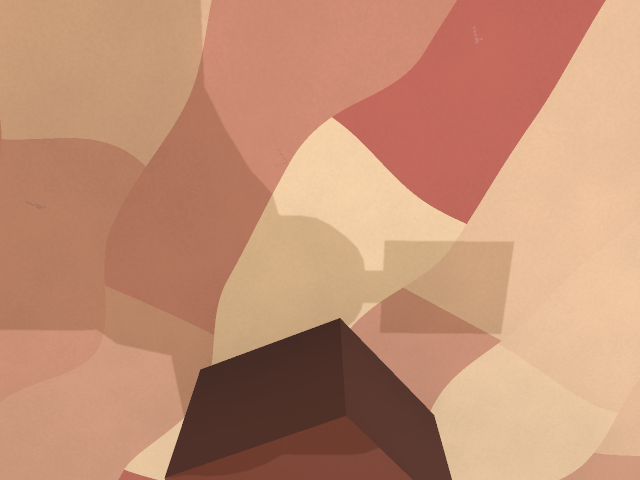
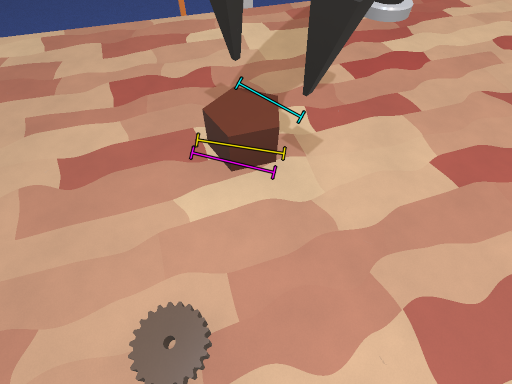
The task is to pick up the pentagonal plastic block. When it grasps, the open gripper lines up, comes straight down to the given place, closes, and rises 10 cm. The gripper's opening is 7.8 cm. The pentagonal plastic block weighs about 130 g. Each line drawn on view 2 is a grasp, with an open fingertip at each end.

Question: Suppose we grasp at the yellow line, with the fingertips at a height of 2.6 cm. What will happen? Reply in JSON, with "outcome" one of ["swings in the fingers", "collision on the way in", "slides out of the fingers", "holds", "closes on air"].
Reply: {"outcome": "slides out of the fingers"}
